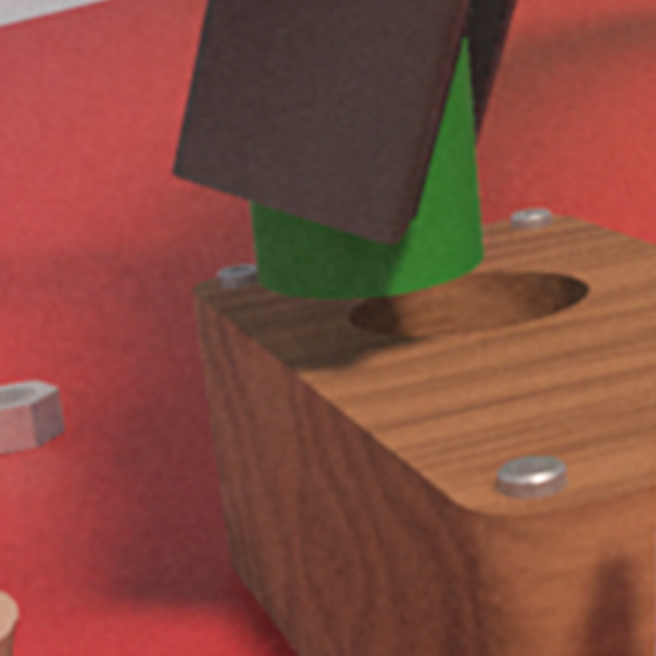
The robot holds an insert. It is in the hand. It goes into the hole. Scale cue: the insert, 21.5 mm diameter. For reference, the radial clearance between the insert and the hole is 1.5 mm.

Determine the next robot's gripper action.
Tilt the insert's tail end 3.4° further from the camera, pivoting on its lower end. Move the insert 9.0 mm to the right and 9.8 mm further from the camera. Then slide it straight in.
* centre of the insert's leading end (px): (371, 264)
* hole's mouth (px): (468, 301)
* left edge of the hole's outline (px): (348, 316)
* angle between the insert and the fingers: 19.8°
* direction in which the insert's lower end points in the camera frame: [0.08, 0.98, 0.20]
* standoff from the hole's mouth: 7.1 mm
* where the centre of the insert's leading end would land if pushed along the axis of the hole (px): (380, 337)
